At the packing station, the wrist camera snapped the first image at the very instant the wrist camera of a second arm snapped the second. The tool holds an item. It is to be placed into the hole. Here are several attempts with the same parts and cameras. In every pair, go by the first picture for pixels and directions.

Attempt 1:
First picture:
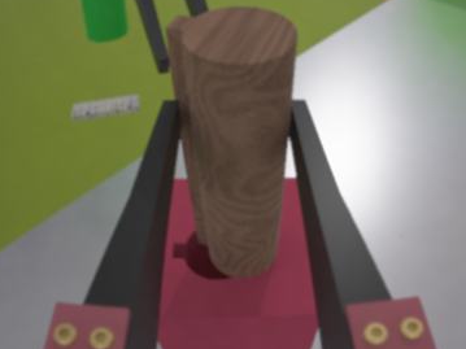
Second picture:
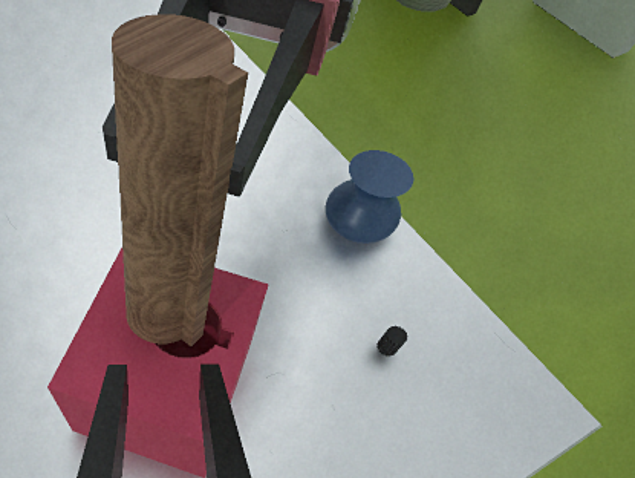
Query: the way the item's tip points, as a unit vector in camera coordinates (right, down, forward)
[-0.02, 0.77, 0.64]
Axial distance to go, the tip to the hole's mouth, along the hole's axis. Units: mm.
2.2 mm

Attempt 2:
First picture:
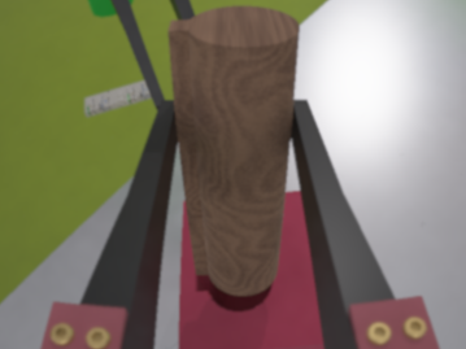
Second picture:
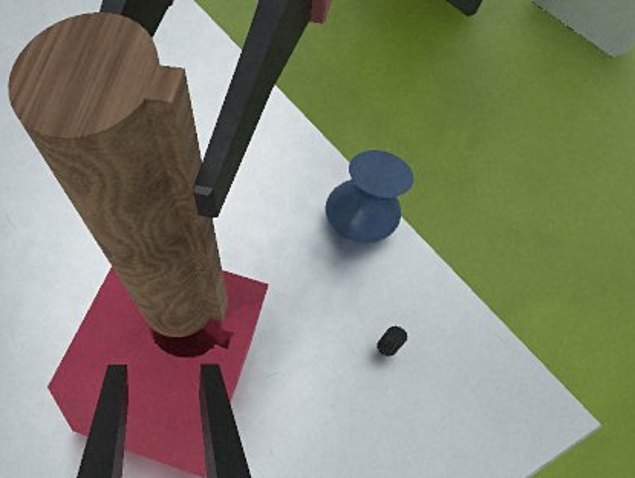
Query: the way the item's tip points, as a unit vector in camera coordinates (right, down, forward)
[-0.03, 0.84, 0.54]
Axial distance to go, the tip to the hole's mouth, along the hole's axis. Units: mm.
21.8 mm

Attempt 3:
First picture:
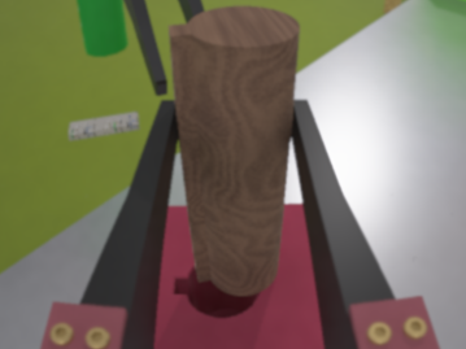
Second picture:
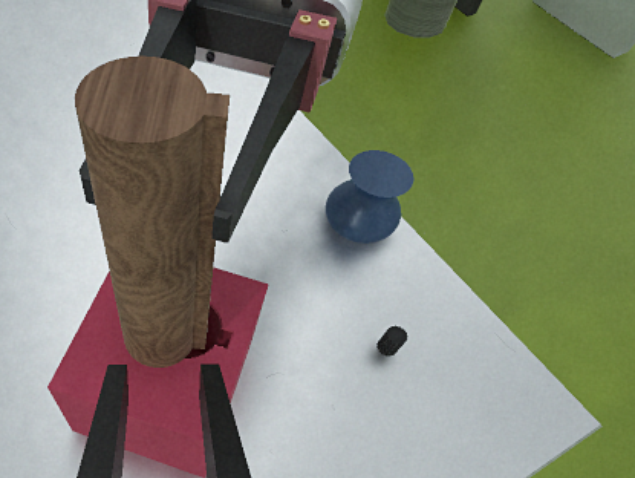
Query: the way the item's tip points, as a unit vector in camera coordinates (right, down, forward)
[-0.03, 0.84, 0.54]
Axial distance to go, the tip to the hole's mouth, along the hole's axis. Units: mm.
0.8 mm

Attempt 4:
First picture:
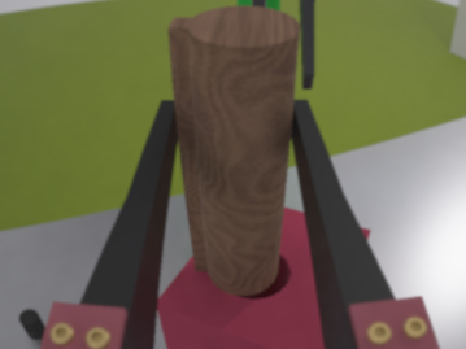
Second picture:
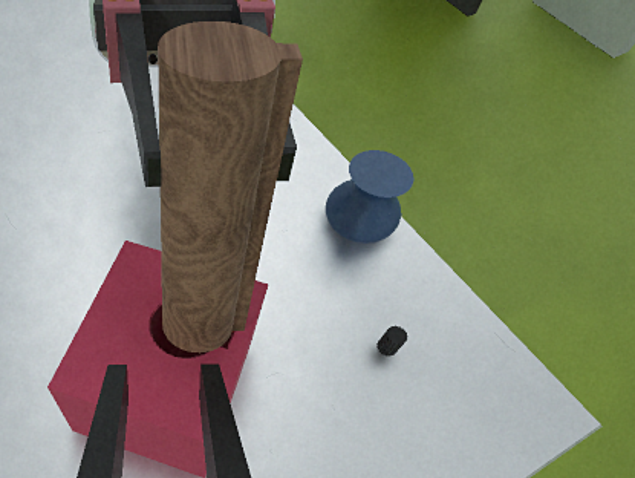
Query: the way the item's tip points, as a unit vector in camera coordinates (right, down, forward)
[-0.03, 0.84, 0.54]
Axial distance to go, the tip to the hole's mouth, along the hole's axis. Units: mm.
2.6 mm

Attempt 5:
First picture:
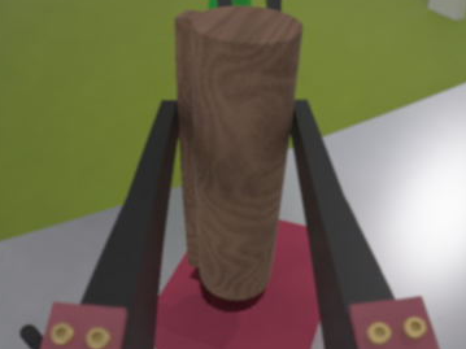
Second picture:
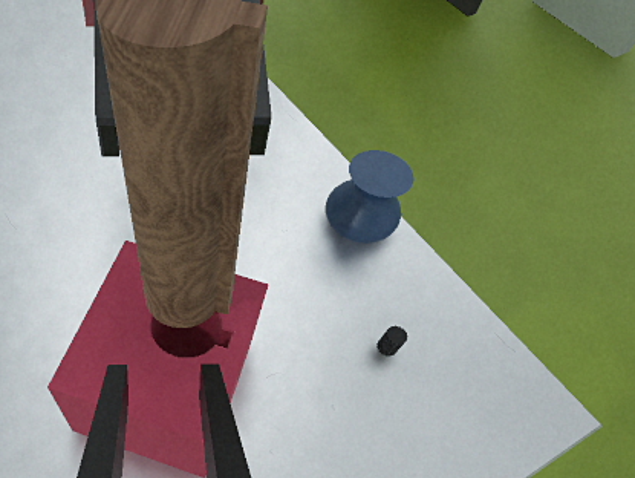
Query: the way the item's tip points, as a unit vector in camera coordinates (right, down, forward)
[-0.07, 0.86, 0.51]
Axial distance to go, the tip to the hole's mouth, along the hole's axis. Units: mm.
21.7 mm
